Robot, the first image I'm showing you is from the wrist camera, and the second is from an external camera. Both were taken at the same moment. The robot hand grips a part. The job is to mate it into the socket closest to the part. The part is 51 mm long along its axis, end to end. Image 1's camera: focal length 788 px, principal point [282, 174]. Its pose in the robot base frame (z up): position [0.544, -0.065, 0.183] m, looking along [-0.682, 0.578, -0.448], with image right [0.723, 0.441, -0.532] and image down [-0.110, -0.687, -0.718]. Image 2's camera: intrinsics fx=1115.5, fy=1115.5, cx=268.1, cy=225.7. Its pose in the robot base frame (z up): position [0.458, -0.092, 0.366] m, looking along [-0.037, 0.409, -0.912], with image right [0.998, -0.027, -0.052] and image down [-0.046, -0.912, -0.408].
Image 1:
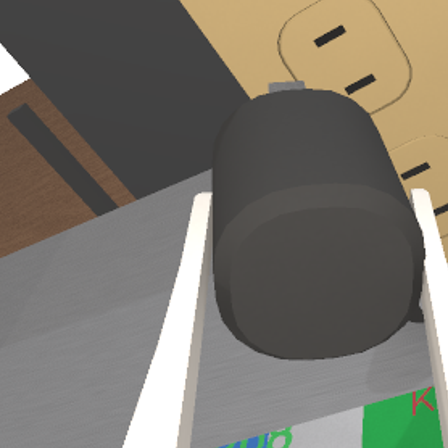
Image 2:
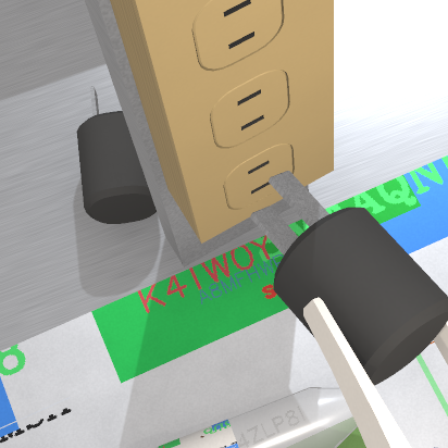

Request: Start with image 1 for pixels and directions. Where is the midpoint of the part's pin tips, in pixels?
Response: [287, 117]

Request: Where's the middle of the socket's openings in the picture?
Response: [345, 60]

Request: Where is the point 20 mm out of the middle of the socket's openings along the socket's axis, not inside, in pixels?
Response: [348, 106]

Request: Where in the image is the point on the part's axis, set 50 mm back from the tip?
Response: [321, 284]

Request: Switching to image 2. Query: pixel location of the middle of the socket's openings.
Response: [250, 110]

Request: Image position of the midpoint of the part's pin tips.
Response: [268, 193]

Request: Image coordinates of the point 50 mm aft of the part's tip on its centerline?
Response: [407, 347]

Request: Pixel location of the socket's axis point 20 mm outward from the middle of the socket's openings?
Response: [291, 169]

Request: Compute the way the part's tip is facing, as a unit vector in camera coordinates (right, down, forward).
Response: [-0.62, -0.70, 0.35]

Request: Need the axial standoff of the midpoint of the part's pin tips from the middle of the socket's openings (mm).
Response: 25.4 mm

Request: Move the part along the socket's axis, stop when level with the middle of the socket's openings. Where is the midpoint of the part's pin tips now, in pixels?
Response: [216, 114]

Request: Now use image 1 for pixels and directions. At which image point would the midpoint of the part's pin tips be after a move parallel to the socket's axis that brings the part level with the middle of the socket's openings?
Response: [290, 57]

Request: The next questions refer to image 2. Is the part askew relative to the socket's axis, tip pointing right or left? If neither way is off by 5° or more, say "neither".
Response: left

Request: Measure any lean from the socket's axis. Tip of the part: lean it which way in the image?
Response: Right

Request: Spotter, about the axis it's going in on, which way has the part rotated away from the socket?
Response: Clockwise

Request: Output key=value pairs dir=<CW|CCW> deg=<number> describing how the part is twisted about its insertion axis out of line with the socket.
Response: dir=CW deg=30

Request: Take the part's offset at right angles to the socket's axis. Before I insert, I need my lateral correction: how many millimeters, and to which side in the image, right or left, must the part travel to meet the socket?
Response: 7.7 mm, right

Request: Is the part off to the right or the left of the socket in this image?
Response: The left

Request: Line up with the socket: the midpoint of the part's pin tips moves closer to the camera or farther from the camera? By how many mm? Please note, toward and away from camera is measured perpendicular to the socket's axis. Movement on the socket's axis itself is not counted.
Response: farther, 8.2 mm

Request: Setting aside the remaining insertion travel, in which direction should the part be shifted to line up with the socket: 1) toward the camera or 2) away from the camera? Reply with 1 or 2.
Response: 2

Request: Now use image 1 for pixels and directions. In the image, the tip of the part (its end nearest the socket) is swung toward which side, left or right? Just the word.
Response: left
